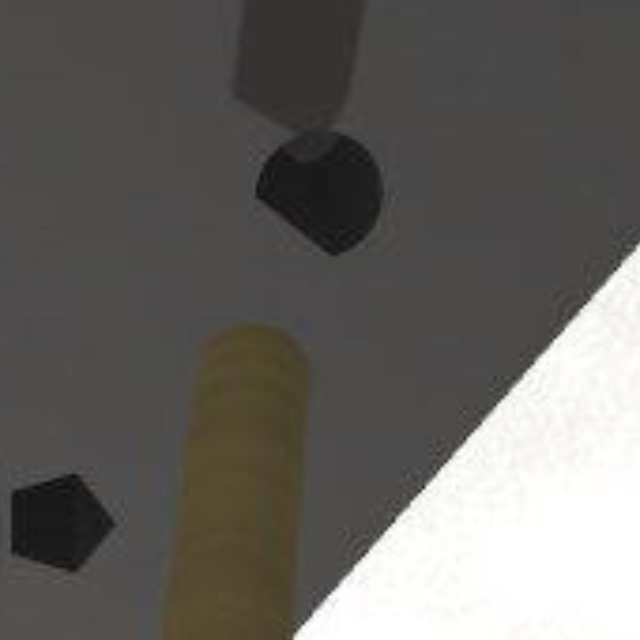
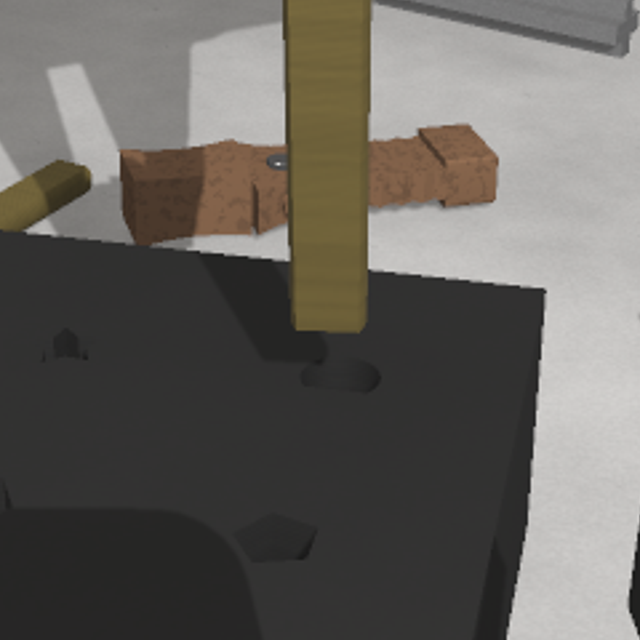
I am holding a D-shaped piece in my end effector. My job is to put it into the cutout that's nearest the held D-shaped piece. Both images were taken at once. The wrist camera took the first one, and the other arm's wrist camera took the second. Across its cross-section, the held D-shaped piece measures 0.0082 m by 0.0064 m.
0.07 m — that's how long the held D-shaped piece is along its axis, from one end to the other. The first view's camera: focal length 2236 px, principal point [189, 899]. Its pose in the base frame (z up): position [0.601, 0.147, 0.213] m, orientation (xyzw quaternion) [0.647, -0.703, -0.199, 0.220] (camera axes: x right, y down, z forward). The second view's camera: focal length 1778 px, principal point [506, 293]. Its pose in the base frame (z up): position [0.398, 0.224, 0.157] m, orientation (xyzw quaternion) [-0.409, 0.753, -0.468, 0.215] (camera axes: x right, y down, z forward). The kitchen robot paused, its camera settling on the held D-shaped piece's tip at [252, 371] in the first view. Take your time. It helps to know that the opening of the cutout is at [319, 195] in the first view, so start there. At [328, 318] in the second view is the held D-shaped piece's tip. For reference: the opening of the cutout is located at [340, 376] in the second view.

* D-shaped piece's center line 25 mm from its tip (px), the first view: [229, 601]
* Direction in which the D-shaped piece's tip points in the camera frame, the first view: [0.08, -0.73, 0.68]
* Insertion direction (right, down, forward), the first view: [-0.05, -0.56, 0.82]
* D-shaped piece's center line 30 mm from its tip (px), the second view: [327, 93]
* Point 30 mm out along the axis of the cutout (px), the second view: [345, 138]
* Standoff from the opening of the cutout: 13 mm
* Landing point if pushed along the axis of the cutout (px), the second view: [327, 422]
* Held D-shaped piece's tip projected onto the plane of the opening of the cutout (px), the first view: [239, 306]
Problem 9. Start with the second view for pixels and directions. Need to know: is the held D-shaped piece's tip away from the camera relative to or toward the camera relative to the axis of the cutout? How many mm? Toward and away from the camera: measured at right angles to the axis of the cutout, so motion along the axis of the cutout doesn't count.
Toward, 10 mm
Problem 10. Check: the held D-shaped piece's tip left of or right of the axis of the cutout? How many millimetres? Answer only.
Left, 1 mm
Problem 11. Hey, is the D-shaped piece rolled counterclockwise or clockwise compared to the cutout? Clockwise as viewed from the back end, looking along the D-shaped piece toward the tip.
Counterclockwise
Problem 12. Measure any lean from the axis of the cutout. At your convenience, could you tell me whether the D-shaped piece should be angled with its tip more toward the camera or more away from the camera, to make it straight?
Toward
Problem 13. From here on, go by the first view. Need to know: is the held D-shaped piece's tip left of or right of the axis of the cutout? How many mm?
Left, 8 mm
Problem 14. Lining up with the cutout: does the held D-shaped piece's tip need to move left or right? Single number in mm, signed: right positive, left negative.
8
